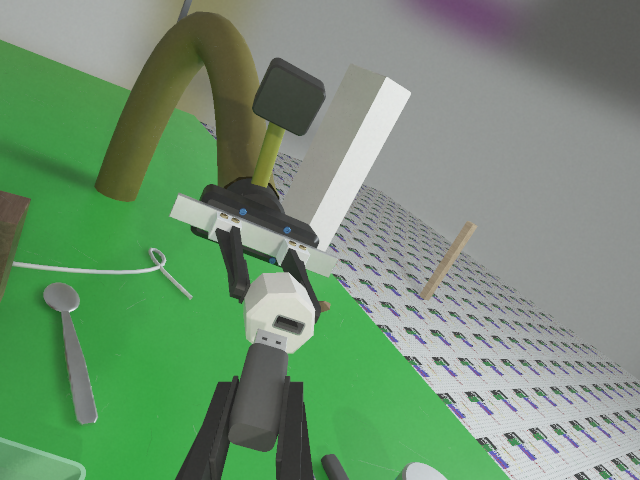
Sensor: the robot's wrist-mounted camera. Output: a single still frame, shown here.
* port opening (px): (289, 325)
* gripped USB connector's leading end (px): (271, 337)
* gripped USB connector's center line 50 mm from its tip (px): (252, 437)
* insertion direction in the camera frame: [-0.21, -0.30, 0.93]
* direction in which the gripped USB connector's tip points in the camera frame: [0.00, -0.33, 0.95]
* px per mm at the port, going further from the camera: 2.0
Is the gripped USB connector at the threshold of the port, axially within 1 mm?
no
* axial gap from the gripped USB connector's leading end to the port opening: 19.3 mm
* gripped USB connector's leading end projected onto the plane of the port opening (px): (266, 313)
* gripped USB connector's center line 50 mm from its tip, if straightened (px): (292, 431)
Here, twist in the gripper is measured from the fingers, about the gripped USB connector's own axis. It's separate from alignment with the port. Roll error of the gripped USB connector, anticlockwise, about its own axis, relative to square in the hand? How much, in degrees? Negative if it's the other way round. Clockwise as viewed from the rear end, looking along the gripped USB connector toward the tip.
-19
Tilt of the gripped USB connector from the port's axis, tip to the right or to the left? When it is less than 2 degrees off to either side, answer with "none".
right
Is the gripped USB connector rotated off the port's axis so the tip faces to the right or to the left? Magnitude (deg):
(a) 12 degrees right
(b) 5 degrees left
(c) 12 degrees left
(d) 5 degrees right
a
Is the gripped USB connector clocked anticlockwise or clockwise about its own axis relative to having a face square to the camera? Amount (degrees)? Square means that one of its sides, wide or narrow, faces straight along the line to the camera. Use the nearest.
clockwise, 8 degrees
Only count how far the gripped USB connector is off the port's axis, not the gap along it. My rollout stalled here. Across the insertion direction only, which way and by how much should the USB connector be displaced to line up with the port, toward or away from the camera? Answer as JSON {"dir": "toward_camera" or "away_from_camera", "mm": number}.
{"dir": "away_from_camera", "mm": 8.5}
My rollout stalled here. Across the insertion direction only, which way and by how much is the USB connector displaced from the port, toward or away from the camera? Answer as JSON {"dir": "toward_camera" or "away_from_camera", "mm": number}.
{"dir": "toward_camera", "mm": 8.5}
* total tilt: 13 degrees
